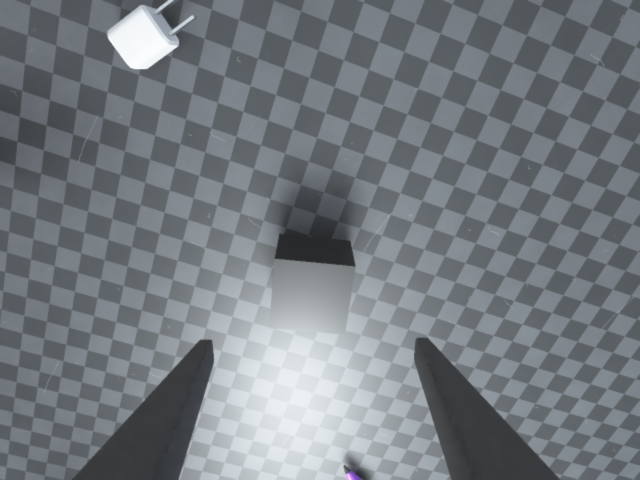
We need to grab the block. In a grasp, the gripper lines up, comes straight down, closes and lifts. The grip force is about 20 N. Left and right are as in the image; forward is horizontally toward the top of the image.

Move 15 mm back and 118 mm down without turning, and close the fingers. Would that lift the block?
Yes.

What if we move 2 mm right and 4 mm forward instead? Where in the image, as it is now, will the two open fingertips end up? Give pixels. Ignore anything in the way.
(218, 340) and (421, 339)

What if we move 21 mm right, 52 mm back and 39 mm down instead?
(279, 388) and (431, 386)
